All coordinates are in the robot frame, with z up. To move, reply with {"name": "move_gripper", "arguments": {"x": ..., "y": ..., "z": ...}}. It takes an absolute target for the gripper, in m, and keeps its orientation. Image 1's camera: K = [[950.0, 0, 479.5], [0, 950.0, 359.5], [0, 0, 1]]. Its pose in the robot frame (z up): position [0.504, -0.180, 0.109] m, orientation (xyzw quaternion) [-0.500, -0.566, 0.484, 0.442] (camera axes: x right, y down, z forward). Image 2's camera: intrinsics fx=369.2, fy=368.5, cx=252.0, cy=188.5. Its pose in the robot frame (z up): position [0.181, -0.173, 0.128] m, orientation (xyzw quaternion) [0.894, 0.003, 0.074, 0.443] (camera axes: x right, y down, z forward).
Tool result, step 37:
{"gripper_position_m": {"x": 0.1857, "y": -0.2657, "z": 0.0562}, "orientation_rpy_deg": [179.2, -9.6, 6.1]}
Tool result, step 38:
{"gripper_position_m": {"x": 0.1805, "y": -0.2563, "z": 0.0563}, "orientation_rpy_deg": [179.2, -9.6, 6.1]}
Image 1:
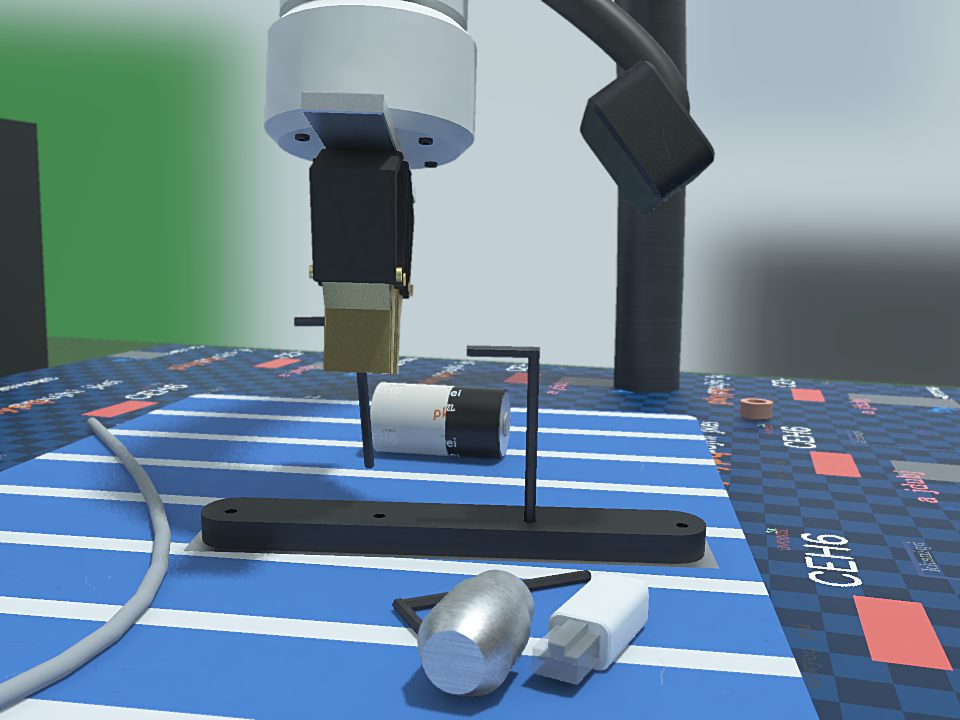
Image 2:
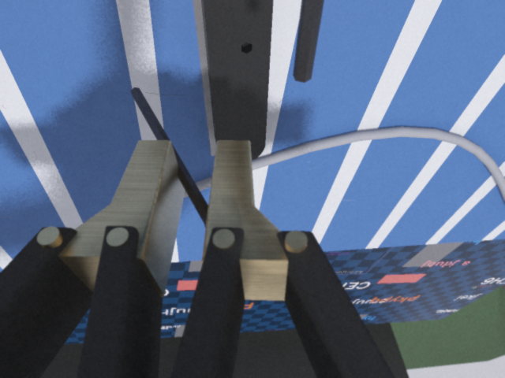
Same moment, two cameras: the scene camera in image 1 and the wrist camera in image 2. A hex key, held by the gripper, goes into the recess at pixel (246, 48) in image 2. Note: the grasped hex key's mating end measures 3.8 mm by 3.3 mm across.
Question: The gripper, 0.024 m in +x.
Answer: {"name": "move_gripper", "arguments": {"x": 0.2045, "y": -0.2563, "z": 0.0563}}
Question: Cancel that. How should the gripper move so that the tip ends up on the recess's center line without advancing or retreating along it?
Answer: {"name": "move_gripper", "arguments": {"x": 0.2206, "y": -0.2438, "z": 0.0534}}
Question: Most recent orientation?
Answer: [179.2, -9.6, 6.1]
